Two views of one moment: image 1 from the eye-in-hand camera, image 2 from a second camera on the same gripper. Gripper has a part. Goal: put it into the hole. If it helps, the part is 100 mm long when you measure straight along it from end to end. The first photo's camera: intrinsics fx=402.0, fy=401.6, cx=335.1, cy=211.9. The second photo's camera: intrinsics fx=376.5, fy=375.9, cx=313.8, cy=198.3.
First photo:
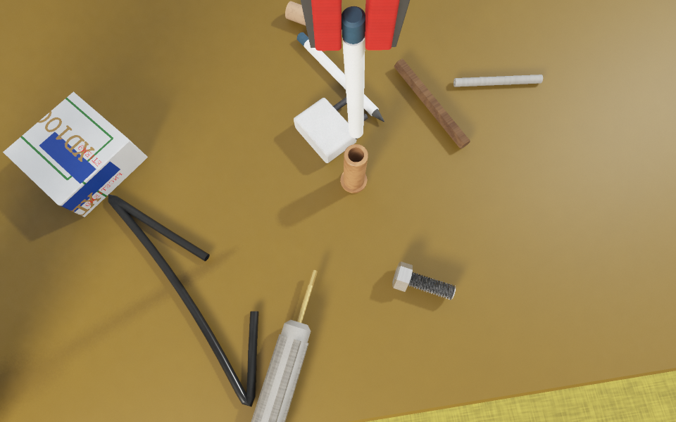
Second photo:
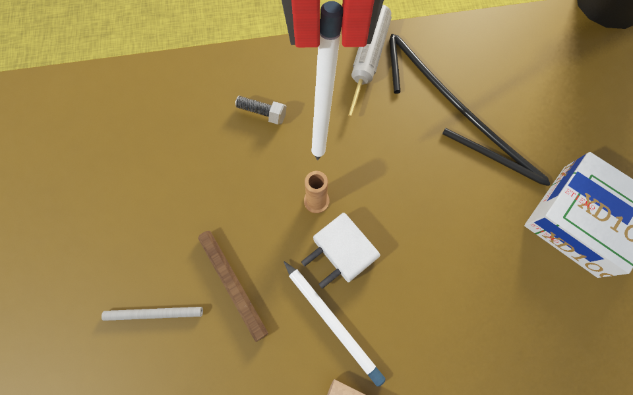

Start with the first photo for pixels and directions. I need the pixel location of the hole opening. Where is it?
[356, 154]

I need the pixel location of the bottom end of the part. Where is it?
[356, 138]

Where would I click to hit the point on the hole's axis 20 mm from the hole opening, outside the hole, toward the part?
[357, 139]

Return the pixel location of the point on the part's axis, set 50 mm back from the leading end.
[355, 94]

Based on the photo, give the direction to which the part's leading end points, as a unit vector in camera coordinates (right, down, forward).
[0.06, 0.19, 0.98]

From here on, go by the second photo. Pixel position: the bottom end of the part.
[317, 159]

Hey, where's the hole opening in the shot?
[316, 181]

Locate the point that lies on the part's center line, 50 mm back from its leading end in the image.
[322, 104]

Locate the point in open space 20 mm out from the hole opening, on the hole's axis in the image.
[316, 169]

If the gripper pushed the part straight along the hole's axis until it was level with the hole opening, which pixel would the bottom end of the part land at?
[317, 176]

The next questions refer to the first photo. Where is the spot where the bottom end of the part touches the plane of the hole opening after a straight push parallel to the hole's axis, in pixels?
[354, 159]

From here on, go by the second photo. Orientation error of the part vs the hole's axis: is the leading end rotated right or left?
left

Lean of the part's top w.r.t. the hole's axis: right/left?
right

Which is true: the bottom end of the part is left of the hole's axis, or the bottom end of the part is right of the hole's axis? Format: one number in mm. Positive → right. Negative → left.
0.9

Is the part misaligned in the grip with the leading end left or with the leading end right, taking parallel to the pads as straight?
left

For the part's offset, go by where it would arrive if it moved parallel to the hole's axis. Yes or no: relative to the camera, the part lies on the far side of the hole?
Yes

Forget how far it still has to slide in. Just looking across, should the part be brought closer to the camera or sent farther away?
closer

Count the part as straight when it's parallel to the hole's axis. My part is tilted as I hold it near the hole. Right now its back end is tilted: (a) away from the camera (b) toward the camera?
a
